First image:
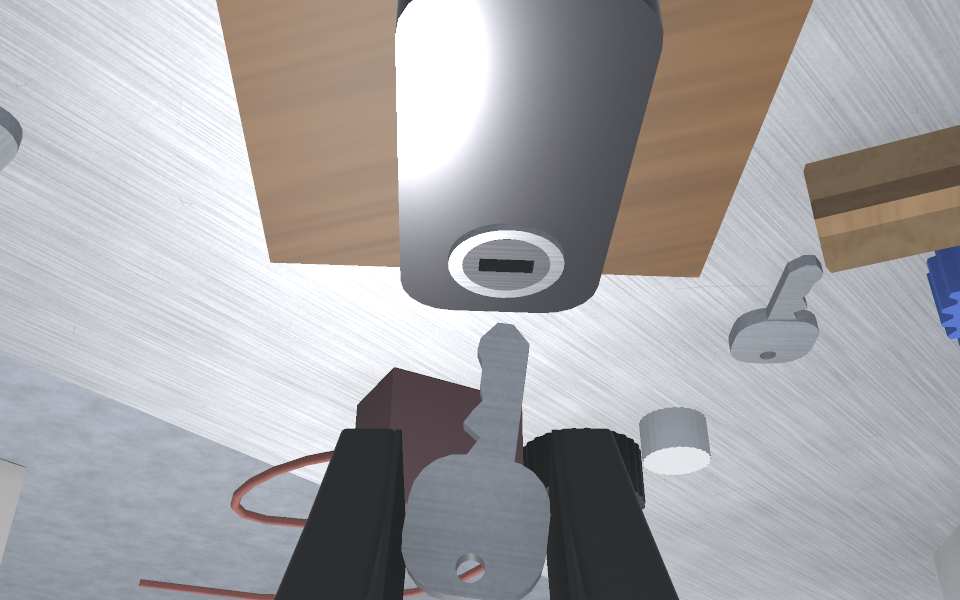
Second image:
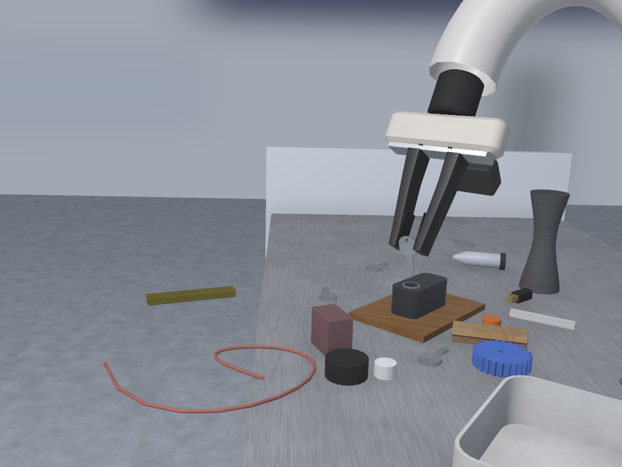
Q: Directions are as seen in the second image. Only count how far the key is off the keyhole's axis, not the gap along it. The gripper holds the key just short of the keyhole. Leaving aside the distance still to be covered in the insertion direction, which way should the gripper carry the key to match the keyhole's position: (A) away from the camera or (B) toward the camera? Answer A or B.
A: A
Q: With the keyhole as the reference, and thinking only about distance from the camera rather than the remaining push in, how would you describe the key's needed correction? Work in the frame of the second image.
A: Further from the camera
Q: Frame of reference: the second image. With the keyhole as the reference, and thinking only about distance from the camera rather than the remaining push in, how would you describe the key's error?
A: Closer to the camera than the target
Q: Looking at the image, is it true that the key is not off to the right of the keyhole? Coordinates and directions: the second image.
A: Yes
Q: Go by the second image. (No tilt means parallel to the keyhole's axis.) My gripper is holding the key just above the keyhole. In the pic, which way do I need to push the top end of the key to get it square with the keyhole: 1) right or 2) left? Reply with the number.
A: 1
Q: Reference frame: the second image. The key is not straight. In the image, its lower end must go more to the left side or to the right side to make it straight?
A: left
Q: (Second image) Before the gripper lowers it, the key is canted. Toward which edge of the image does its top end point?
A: Left
